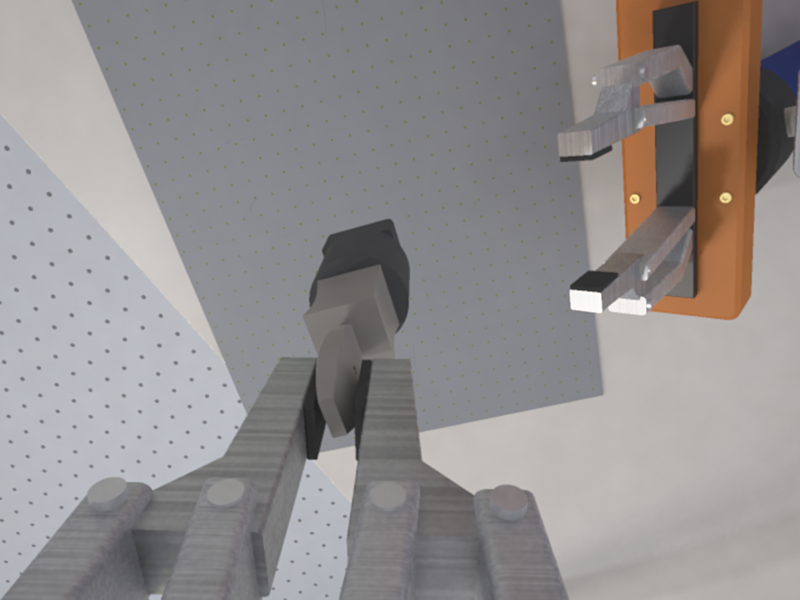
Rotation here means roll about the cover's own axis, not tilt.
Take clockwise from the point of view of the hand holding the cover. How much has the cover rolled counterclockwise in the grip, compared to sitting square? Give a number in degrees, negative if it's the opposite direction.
16.3

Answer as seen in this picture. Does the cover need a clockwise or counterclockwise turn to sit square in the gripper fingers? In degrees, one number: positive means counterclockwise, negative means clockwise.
-16.3

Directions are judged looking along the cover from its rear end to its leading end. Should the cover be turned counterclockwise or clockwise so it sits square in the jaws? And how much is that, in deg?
16.3° clockwise

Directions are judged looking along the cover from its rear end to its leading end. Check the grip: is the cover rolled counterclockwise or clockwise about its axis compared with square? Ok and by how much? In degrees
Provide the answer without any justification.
16.3° counterclockwise
